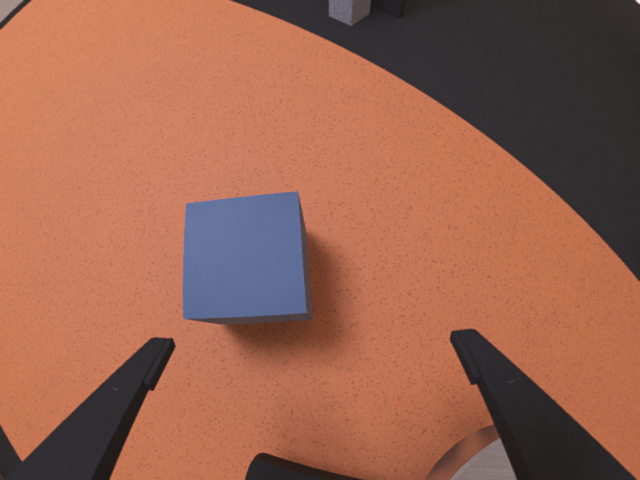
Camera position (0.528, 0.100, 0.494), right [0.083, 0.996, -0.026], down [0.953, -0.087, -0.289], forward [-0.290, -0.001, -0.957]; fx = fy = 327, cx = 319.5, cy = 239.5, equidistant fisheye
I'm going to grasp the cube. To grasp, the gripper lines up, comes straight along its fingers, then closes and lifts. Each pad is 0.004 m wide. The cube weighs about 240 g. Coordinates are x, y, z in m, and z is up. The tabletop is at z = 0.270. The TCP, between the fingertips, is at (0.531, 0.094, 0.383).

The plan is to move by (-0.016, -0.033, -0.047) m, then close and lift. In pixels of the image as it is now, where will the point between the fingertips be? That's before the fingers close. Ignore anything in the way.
(245, 313)

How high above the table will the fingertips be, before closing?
0.066 m

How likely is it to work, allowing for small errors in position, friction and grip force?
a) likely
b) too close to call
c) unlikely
c
